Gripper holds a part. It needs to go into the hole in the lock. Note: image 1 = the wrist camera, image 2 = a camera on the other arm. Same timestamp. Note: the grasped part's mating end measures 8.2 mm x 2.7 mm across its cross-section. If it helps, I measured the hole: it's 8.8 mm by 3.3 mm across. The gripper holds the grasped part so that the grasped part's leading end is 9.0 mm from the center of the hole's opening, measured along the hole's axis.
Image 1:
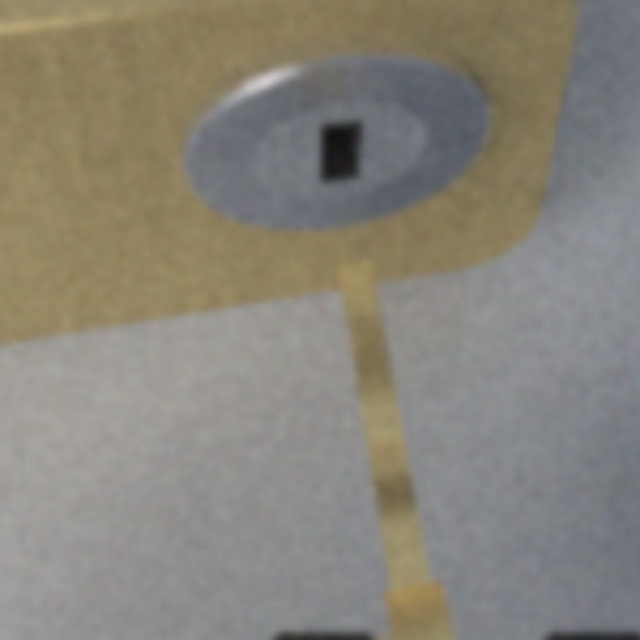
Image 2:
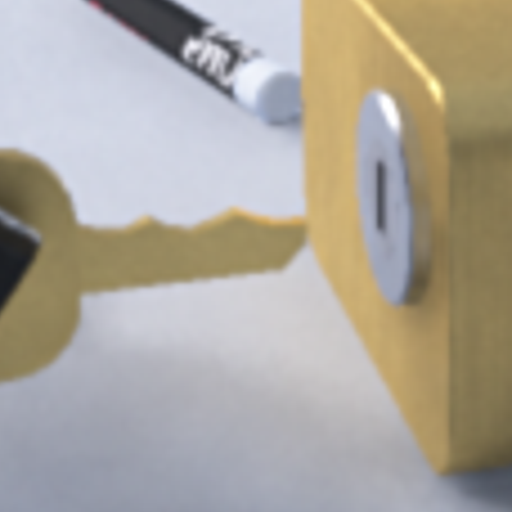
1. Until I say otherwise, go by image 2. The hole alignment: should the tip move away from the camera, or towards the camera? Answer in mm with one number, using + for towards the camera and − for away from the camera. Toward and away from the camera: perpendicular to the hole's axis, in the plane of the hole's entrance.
1.3
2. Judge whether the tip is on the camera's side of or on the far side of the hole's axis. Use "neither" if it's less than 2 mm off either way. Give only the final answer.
neither
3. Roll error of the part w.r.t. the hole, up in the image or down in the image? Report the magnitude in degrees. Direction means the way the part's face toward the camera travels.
up, 4°
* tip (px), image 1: (355, 269)
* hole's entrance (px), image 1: (340, 152)
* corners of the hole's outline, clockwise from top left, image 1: (319, 124), (361, 118), (361, 178), (321, 183)
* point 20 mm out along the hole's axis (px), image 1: (380, 386)
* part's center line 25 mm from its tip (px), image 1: (413, 601)
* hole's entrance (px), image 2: (381, 197)
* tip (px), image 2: (304, 229)
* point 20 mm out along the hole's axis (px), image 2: (208, 217)
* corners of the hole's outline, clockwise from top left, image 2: (377, 156), (384, 166), (385, 238), (378, 227)
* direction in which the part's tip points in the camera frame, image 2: [0.96, -0.07, 0.29]
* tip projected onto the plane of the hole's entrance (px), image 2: (381, 220)
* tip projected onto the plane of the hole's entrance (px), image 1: (339, 171)
